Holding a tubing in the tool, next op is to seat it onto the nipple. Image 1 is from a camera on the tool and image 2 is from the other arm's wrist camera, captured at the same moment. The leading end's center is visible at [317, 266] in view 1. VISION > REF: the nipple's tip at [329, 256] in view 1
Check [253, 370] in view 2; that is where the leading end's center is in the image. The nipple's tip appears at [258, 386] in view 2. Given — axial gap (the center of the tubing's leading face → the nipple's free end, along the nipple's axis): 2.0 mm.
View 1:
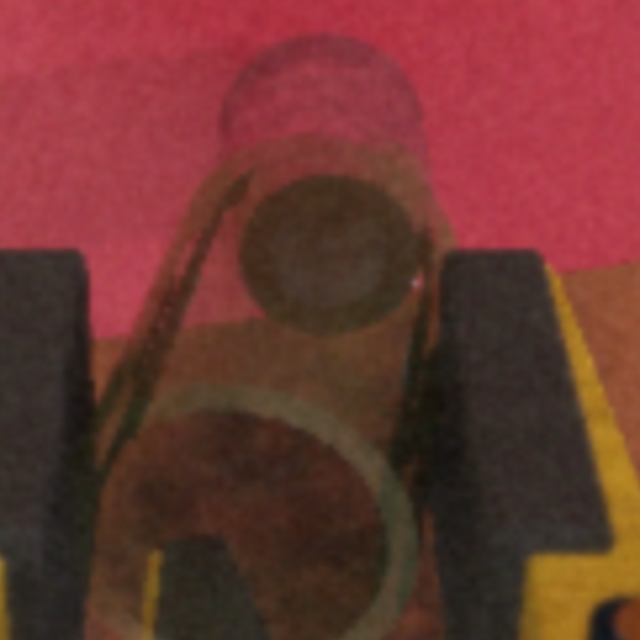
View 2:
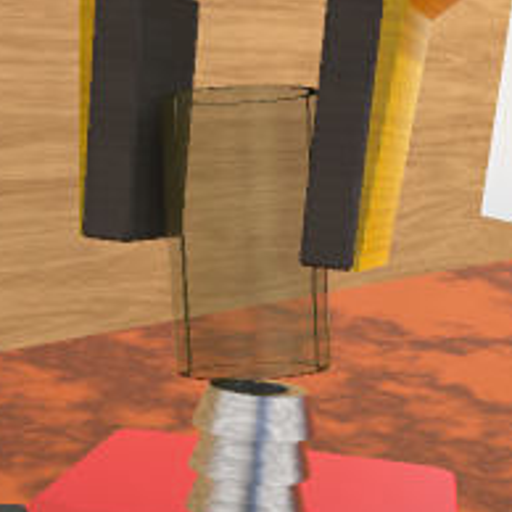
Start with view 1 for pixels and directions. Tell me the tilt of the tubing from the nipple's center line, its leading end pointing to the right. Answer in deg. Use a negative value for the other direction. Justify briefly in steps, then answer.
Leading end at [317, 266]
30 mm back along its center line: [252, 484]
If it were straight, that would be at [328, 494]
The difference has a component of 75.2 px to the left
At about 16.42 px/mm, that's 75.2 / 16.42 = 4.6 mm
Its back end leans asin(4.6 / 30) = 9° that way, so its leading end points to the right
Answer: +9

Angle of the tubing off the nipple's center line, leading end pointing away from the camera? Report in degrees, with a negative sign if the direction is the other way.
+2
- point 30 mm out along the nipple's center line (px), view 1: [343, 479]
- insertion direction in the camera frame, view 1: [0.00, -0.46, 0.89]
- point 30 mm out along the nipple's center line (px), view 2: [280, 161]
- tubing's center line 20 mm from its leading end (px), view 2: [246, 221]
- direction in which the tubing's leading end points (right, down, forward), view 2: [0.04, 0.98, 0.22]
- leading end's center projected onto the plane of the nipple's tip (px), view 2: [252, 385]
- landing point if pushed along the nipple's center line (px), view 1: [316, 253]

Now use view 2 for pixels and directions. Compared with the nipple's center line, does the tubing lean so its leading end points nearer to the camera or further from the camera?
nearer
